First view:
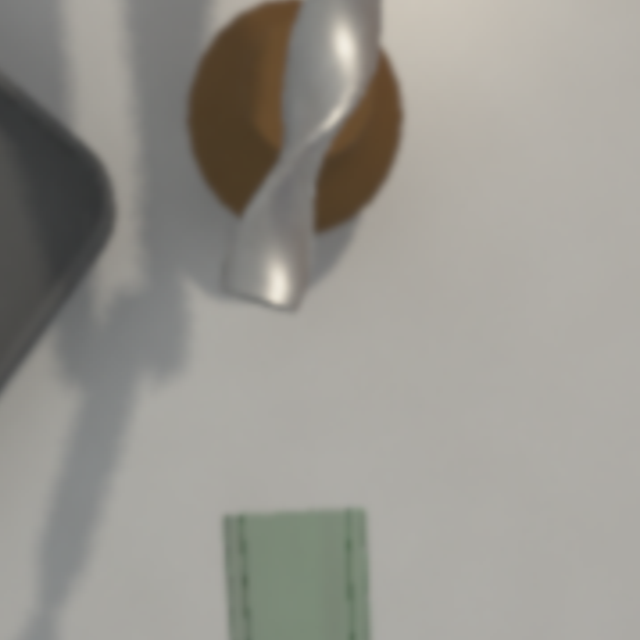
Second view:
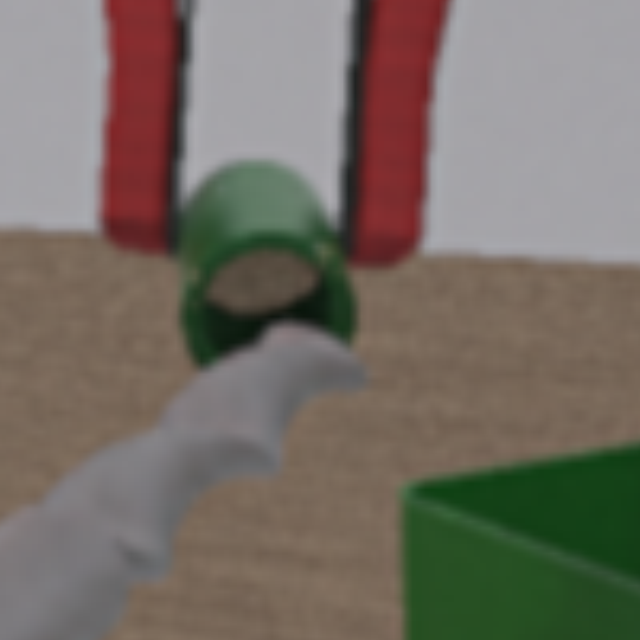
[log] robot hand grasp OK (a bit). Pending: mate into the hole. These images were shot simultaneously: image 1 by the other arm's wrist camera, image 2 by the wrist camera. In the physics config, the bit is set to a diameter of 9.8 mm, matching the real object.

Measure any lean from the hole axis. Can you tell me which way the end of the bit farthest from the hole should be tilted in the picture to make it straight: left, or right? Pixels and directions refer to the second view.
Right

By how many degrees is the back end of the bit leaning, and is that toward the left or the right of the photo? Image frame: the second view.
20.6°, toward the left.

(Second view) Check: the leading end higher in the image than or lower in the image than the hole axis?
Higher

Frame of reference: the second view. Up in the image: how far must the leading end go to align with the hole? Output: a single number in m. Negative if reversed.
-0.002

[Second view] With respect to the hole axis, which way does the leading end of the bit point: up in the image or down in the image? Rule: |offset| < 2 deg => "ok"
ok
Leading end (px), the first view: [257, 301]
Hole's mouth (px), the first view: [294, 511]
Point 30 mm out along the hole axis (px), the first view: [281, 239]
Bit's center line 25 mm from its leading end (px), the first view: [327, 71]
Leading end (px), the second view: [317, 358]
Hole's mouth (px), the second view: [269, 318]
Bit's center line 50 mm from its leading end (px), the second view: [95, 545]
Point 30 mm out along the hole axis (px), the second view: [285, 405]
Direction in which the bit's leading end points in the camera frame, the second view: [0.39, -0.28, 0.88]
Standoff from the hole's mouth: 0.023 m
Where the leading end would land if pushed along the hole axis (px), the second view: [302, 295]
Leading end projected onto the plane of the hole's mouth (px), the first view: [268, 512]

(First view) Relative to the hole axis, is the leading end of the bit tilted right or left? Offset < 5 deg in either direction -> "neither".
Left

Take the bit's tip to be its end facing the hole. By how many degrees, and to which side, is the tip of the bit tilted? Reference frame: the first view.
20.6° to the left
